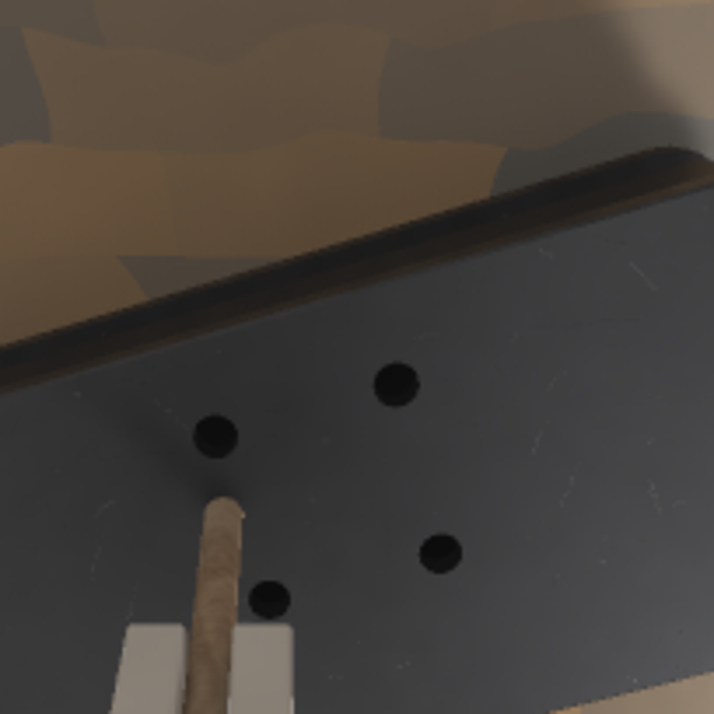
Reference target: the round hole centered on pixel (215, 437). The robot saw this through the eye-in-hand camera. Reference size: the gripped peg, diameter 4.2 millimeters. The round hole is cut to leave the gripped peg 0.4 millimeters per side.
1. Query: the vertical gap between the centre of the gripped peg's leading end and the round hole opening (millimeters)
2

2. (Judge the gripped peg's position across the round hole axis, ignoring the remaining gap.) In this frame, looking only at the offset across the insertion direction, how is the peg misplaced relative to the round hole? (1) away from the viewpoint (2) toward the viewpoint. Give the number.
1

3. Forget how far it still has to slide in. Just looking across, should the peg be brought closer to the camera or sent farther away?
closer

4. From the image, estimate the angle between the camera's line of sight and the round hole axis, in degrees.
18

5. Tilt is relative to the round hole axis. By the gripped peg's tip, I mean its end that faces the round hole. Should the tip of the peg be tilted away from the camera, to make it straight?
Yes

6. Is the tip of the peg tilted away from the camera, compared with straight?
No

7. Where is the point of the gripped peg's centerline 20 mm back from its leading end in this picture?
[215, 610]

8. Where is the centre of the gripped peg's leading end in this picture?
[223, 514]

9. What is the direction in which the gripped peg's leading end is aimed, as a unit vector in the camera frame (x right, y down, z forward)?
[0.00, -0.54, 0.84]

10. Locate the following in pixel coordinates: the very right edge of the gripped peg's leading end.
[242, 517]

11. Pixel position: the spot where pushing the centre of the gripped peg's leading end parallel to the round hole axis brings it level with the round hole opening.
[224, 509]

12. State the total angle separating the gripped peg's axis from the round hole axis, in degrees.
7

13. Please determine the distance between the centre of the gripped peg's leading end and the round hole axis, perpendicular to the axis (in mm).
8
